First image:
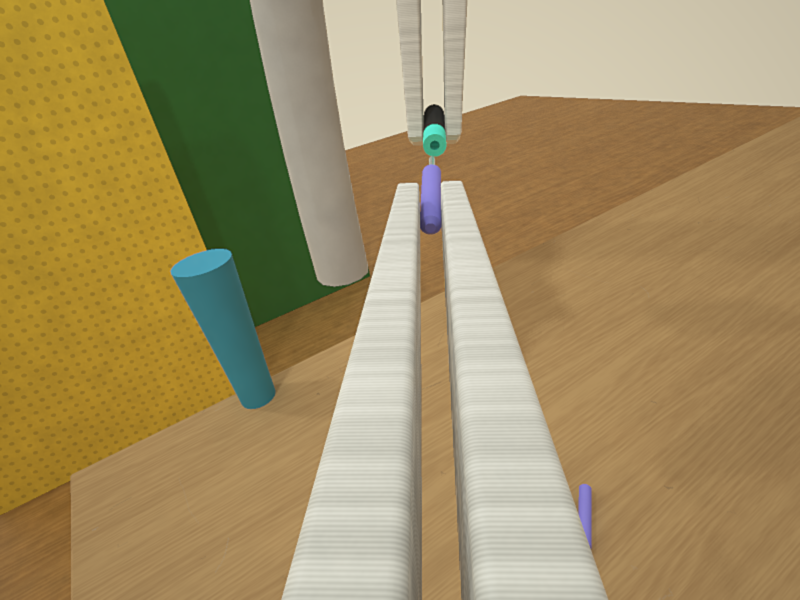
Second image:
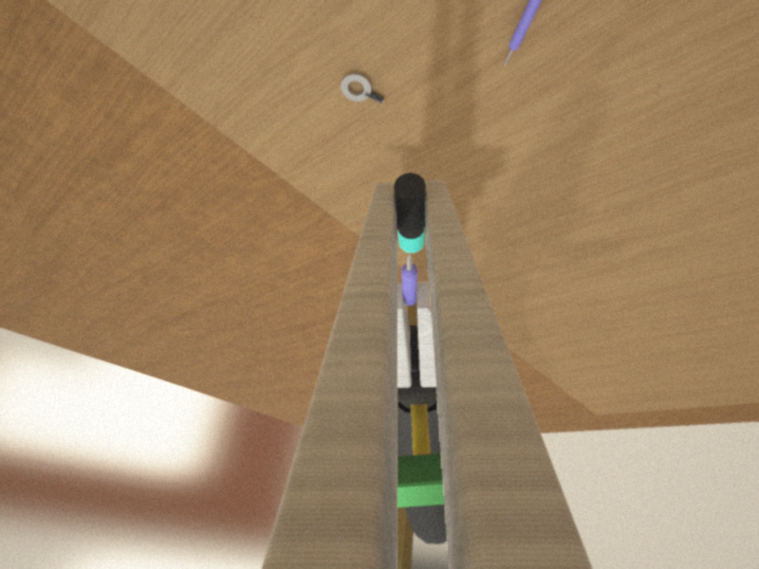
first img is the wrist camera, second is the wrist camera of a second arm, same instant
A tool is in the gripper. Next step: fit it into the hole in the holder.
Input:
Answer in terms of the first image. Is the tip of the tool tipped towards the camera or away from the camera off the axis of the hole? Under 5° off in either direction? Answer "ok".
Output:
ok
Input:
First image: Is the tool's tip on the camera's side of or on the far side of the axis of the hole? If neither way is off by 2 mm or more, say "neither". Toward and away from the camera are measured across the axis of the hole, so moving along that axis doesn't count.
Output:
neither
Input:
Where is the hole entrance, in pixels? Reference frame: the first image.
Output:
(434, 145)
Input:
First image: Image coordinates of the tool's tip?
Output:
(432, 155)
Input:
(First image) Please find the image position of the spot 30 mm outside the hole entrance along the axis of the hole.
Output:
(435, 179)
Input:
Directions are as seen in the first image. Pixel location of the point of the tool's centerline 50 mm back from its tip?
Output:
(430, 224)
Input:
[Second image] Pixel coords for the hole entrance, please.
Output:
(411, 241)
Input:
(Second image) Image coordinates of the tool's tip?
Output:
(409, 254)
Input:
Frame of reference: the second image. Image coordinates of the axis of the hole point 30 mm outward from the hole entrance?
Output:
(412, 273)
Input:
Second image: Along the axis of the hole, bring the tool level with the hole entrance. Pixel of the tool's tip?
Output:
(408, 242)
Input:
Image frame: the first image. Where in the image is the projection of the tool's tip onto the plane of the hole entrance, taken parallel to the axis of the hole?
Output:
(431, 144)
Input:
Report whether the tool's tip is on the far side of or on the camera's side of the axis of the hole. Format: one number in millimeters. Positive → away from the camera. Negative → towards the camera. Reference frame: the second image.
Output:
0
